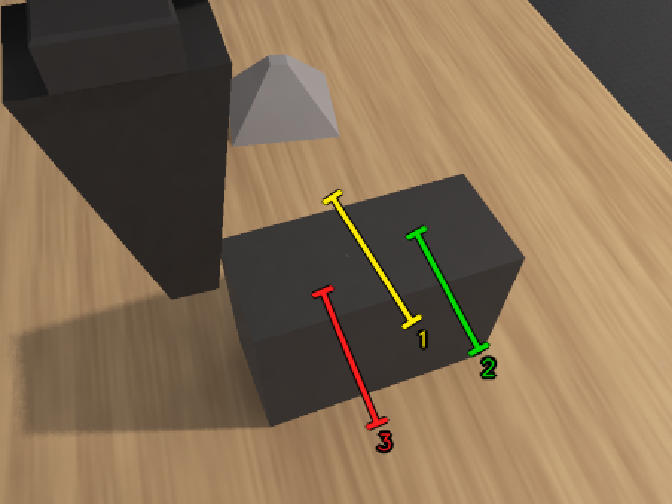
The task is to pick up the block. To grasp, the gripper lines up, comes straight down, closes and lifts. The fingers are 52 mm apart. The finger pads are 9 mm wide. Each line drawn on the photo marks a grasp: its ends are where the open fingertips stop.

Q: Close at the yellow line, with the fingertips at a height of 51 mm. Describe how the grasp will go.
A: It's held firmly, and lifts cleanly.
